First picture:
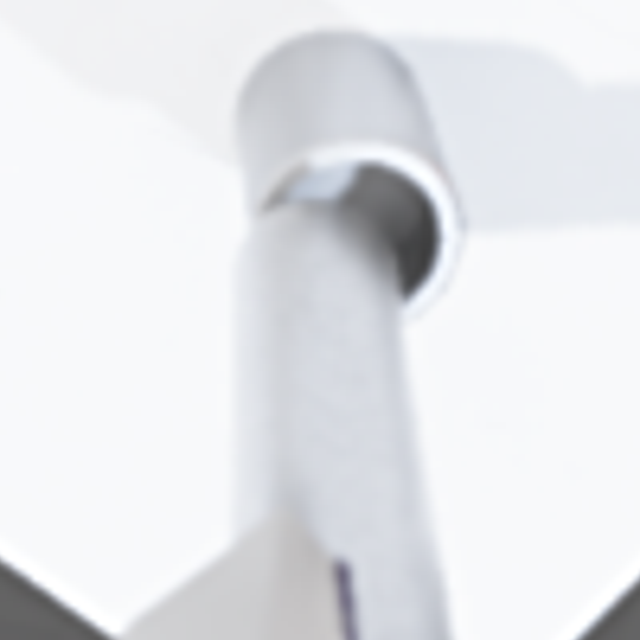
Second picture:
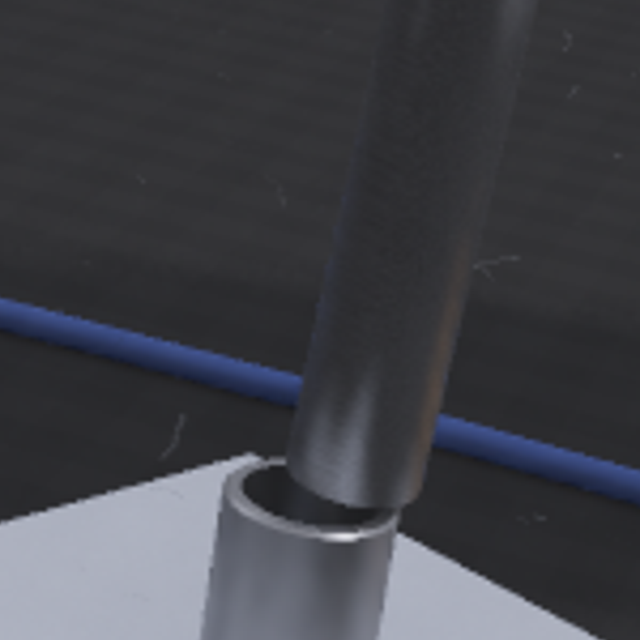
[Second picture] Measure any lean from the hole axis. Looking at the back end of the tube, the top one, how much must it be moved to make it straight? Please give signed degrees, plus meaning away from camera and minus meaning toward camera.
+4°

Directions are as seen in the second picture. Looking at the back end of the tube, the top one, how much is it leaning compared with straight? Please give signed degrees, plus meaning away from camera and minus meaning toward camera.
-4°

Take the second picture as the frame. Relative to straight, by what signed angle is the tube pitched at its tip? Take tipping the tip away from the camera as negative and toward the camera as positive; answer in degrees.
-4°

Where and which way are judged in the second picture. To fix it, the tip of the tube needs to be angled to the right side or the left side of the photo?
It needs to be angled to the right side.

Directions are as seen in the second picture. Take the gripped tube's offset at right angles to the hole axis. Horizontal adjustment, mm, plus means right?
-3.4 mm

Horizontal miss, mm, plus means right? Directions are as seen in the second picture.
3.4 mm

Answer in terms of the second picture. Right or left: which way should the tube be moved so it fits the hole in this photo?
left

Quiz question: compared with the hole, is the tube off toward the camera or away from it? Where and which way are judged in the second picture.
Away from it
